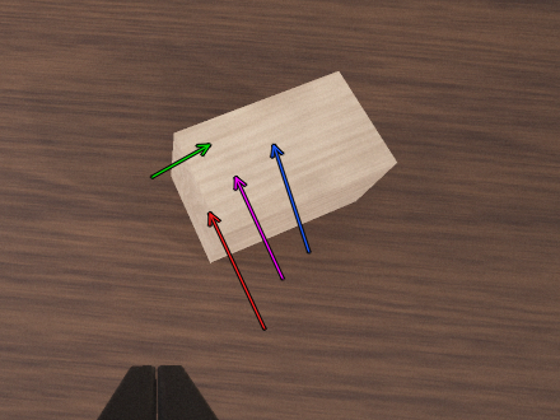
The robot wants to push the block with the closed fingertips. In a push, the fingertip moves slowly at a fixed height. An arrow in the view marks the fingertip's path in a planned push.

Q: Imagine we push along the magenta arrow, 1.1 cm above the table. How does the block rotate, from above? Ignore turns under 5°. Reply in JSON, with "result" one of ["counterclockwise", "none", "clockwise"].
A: {"result": "clockwise"}
